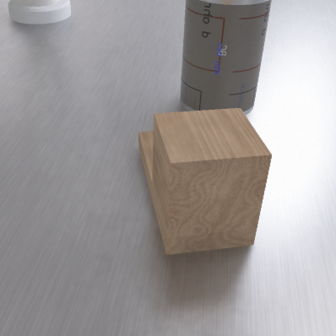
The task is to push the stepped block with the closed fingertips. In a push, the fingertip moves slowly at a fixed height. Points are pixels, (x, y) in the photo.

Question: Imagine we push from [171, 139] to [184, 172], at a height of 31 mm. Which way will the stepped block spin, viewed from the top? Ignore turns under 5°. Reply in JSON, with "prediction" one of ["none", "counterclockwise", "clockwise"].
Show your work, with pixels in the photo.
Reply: In the photo, it goes mostly down.
The center of mass is at [198, 175].
The push's line passes left of the center of mass.
Pushing down, left of the center of mass, turns it counterclockwise.
Answer: {"prediction": "counterclockwise"}
